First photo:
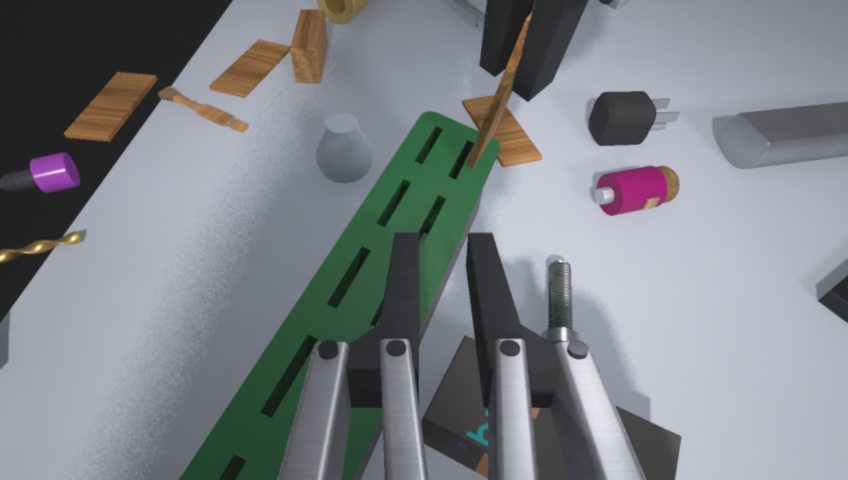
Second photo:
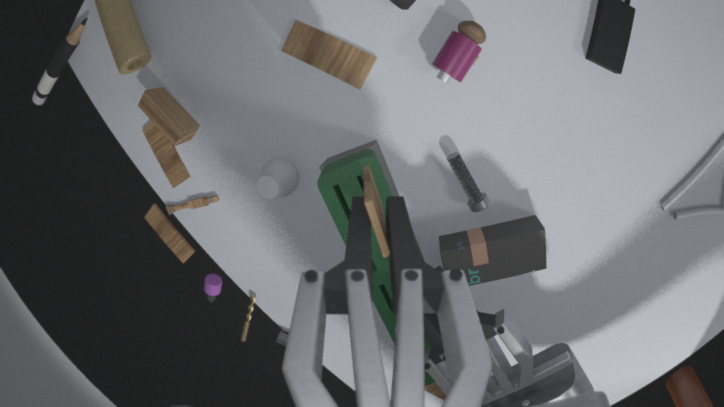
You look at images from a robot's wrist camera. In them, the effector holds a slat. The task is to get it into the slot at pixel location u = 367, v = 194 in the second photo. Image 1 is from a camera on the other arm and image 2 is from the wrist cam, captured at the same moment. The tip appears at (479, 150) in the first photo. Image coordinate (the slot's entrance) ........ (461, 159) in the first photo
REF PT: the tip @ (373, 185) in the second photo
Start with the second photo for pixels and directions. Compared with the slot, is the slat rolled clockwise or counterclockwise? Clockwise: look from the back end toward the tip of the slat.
Clockwise

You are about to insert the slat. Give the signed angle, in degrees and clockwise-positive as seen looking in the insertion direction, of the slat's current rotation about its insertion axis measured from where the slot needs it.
+4°

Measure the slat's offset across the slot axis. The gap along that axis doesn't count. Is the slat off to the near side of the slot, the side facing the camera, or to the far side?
near

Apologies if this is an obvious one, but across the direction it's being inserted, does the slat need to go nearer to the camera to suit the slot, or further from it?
further

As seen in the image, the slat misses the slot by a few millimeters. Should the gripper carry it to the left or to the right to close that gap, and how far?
To the left, 4 mm

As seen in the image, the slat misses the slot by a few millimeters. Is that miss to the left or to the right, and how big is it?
To the right, 4 mm

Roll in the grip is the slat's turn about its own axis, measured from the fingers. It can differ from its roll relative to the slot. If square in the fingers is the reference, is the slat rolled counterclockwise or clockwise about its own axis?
Counterclockwise
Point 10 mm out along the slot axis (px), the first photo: (468, 141)
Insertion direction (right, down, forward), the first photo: [-0.21, 0.57, 0.80]
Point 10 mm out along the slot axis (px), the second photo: (367, 200)
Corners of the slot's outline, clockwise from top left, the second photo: (356, 176), (362, 174), (378, 212), (372, 214)
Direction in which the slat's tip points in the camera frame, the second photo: [0.00, -0.32, 0.95]
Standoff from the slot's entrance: 4 mm
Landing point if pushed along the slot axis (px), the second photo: (372, 184)
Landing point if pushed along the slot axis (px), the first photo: (476, 157)
